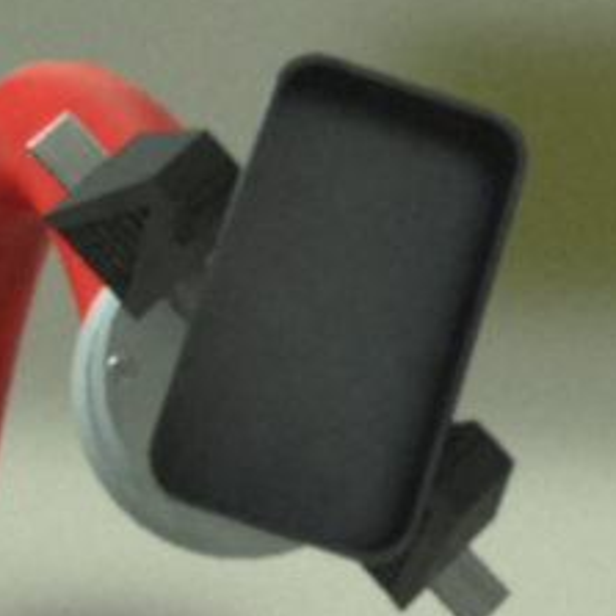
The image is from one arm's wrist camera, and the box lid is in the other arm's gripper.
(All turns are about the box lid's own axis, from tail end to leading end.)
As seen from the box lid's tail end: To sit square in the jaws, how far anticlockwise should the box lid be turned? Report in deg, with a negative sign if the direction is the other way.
29
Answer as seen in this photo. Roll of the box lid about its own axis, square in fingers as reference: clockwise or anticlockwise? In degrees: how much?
Anticlockwise, 29°
